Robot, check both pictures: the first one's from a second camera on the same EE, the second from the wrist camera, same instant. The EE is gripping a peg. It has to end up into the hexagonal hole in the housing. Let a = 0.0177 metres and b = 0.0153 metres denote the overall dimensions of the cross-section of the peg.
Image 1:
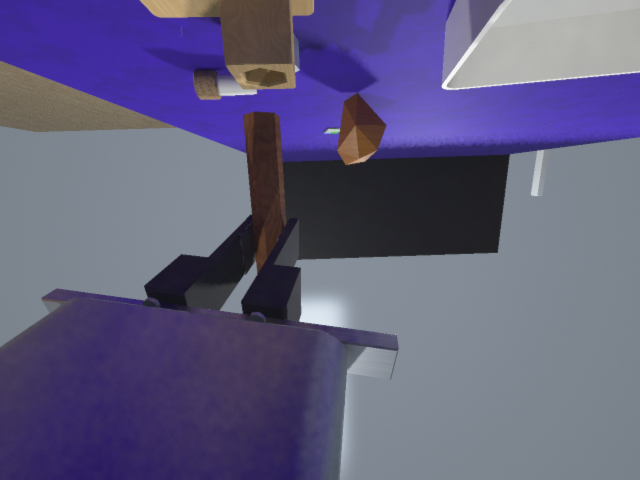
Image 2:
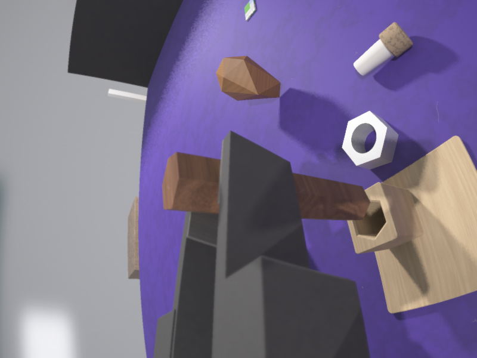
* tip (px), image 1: [261, 115]
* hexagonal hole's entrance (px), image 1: [264, 78]
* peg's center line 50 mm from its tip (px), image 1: [269, 218]
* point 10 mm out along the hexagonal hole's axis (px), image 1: [266, 102]
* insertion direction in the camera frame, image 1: [-0.03, -0.97, -0.22]
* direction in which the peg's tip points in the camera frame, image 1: [-0.03, -0.97, -0.22]
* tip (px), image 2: [354, 203]
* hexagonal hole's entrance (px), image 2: [368, 219]
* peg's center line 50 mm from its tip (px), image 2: [269, 194]
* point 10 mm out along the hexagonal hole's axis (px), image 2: [357, 218]
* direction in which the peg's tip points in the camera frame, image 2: [0.86, 0.13, 0.49]
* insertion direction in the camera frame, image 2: [0.86, 0.13, 0.49]
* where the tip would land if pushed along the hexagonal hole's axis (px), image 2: [370, 205]
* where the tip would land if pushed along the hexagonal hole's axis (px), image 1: [259, 83]

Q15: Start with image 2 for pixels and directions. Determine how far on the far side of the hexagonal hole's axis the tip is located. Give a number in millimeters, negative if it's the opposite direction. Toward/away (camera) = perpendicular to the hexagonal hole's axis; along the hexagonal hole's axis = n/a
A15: -0.4

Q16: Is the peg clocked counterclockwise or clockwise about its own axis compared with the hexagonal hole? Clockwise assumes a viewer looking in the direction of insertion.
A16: counterclockwise

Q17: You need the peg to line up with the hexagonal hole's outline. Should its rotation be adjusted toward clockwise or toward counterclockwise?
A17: It should be adjusted toward clockwise.

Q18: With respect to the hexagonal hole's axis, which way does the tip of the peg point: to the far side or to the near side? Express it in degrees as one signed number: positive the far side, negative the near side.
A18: 0

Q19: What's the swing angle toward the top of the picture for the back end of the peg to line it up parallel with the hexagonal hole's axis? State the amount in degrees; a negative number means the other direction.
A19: 0

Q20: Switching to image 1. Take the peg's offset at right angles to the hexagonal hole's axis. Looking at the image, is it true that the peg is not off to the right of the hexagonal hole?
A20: Yes
